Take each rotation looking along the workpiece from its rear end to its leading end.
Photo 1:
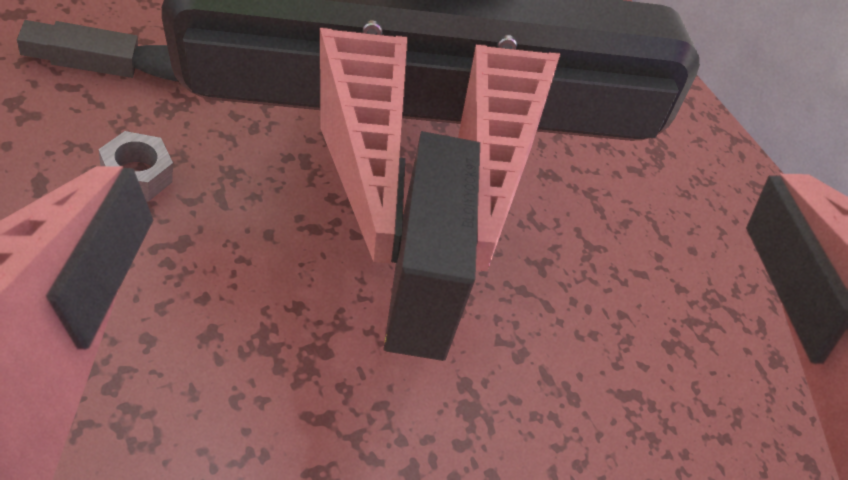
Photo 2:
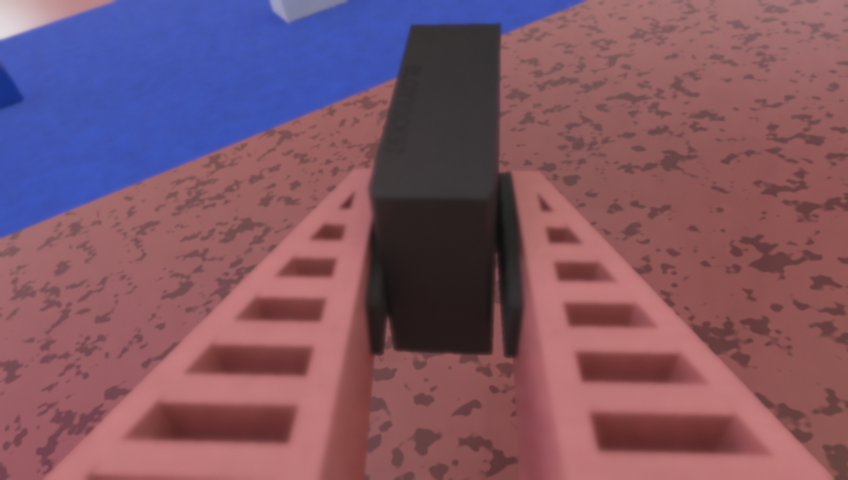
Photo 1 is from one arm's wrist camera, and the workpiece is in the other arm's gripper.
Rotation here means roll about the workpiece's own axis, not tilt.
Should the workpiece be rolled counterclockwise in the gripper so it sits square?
No
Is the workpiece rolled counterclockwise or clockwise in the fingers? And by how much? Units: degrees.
Counterclockwise, 3°
